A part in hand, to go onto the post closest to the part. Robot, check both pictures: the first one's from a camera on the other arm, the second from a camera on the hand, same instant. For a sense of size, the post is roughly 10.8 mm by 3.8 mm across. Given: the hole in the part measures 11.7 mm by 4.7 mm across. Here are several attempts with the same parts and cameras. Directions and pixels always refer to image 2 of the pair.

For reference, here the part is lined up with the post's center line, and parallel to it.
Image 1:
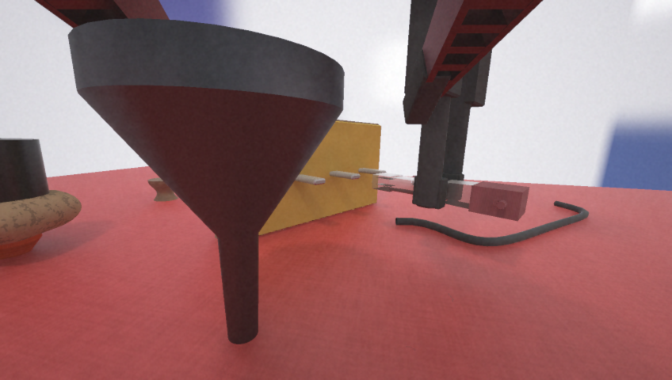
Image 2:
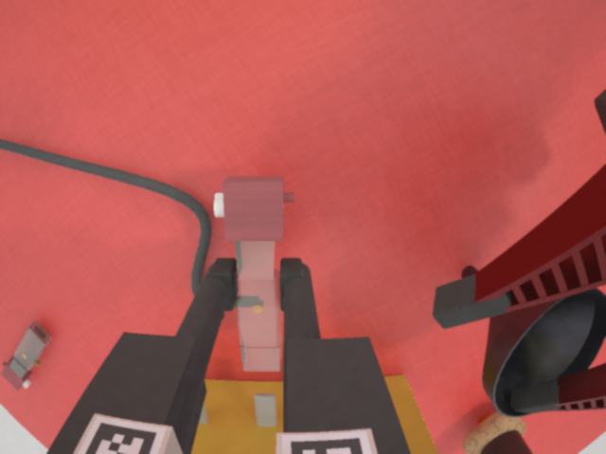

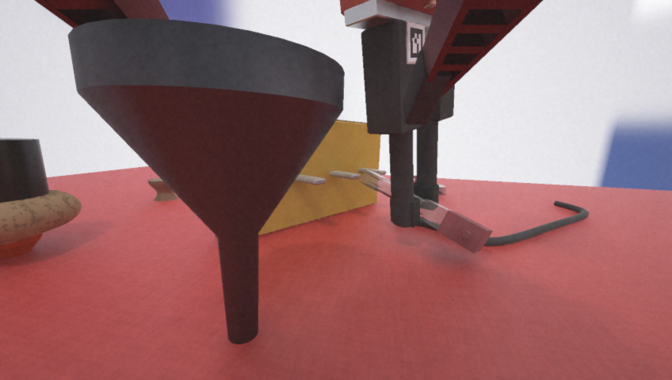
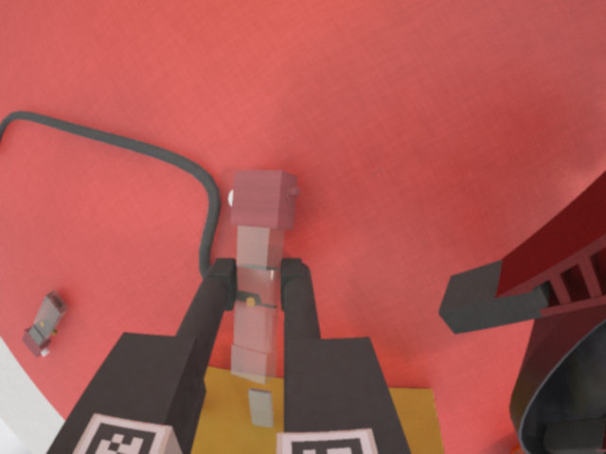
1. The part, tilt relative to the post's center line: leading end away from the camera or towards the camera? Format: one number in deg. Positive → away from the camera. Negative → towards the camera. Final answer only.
-16
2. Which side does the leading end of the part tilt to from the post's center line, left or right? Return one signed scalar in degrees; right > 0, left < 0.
-7
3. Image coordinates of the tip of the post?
(259, 390)
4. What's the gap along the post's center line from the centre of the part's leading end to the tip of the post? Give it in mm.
10 mm

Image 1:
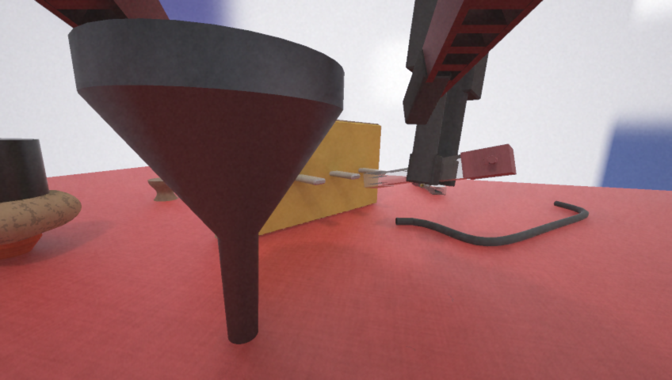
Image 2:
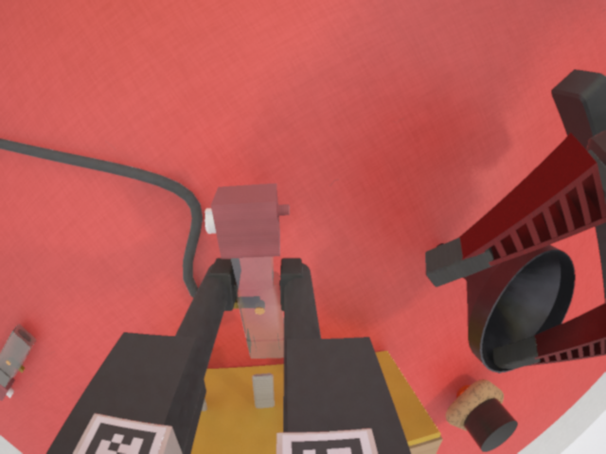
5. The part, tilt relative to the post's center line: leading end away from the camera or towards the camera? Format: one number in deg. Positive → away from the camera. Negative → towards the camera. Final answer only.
15
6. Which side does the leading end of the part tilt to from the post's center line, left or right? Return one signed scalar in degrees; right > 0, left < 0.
4
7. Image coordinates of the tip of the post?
(262, 374)
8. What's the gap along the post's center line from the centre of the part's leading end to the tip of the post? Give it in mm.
15 mm

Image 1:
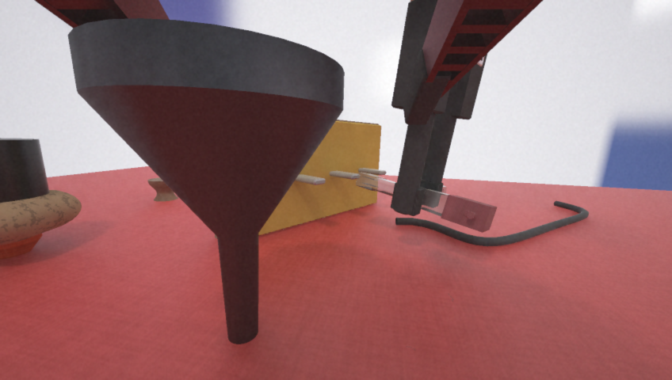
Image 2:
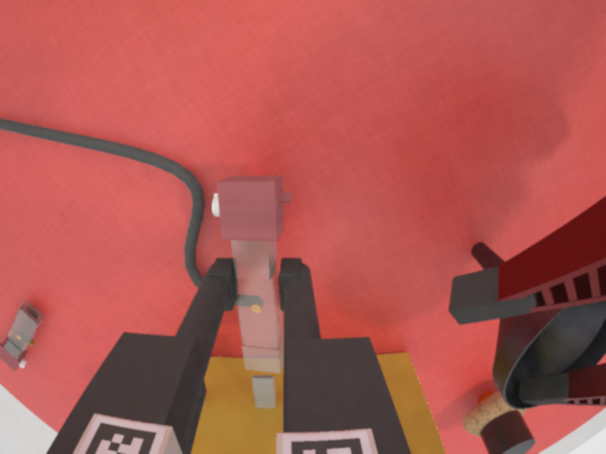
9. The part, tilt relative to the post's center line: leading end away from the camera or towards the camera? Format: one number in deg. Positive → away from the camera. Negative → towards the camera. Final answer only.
-7
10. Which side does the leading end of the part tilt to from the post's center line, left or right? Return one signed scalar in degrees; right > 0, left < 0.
1
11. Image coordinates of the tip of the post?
(262, 376)
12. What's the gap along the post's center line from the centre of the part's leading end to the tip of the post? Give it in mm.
8 mm
